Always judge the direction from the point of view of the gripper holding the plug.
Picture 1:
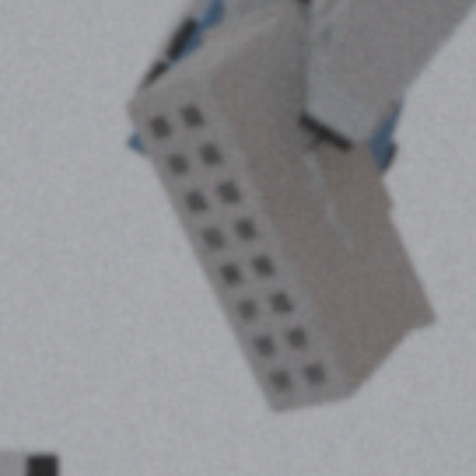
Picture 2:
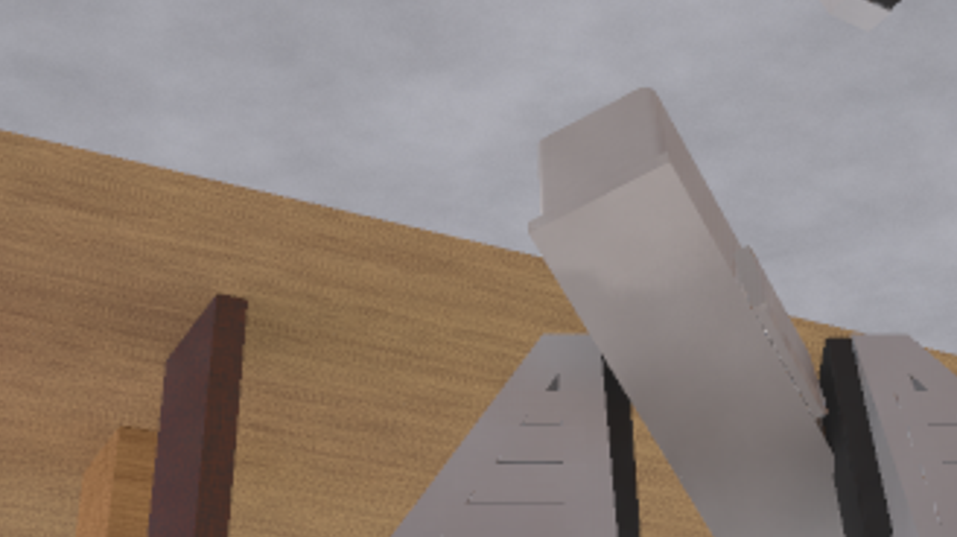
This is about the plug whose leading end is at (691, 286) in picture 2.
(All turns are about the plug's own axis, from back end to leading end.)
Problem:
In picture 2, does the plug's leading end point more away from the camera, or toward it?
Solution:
Away
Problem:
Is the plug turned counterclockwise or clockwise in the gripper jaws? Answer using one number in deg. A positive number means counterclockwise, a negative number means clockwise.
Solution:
29.3
